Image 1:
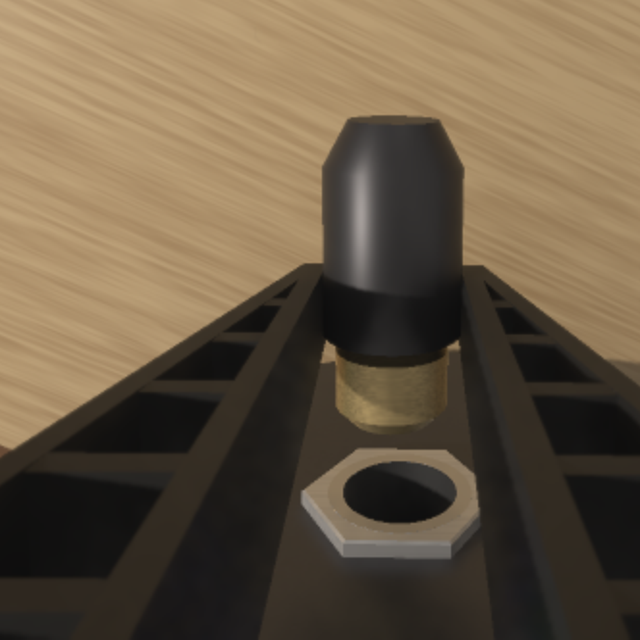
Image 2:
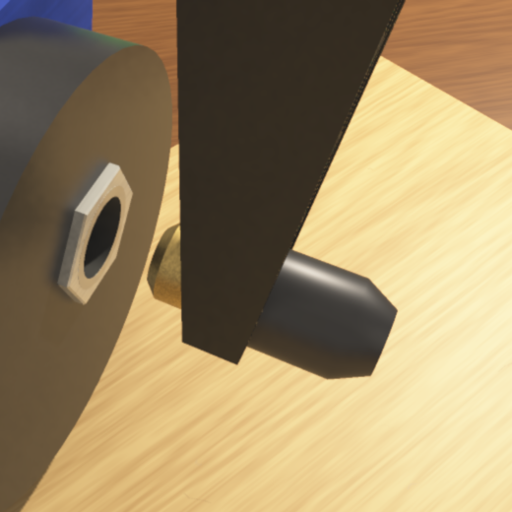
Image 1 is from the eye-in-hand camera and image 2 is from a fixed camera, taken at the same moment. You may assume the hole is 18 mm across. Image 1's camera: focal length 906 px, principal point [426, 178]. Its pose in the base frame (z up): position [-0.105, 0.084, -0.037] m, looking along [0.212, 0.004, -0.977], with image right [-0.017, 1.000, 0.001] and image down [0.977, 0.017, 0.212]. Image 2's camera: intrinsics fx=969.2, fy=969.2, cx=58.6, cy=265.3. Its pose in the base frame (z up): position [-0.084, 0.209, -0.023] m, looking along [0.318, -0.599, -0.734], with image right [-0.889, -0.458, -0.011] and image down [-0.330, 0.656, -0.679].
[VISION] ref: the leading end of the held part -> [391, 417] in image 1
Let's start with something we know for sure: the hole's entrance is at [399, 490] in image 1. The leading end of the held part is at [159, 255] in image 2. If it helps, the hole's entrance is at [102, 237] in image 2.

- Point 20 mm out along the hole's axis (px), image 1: [401, 372]
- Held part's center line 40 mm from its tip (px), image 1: [393, 164]
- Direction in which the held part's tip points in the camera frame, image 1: [-0.01, 0.99, 0.16]
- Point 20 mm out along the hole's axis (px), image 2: [193, 269]
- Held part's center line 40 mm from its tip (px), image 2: [350, 329]
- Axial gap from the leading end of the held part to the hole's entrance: 12.1 mm
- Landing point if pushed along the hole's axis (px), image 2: [105, 236]
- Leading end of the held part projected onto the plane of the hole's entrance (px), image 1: [390, 487]
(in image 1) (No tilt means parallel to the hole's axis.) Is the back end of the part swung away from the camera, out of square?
Yes
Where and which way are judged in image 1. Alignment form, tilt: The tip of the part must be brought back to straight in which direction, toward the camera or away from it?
The tip must be brought back 3.0° away from the camera.
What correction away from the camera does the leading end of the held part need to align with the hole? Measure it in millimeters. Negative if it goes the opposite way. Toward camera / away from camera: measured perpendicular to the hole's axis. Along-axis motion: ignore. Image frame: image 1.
-0.9
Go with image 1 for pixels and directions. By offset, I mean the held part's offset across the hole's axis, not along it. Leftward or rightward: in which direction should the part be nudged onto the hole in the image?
Rightward
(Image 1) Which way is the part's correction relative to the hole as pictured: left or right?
Right
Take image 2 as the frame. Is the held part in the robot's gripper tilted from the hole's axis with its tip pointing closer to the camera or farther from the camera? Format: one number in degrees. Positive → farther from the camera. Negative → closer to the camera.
-2.3
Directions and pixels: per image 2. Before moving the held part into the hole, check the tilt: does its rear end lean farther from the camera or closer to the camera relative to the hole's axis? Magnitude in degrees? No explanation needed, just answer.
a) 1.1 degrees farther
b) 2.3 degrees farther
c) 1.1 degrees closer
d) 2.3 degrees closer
b
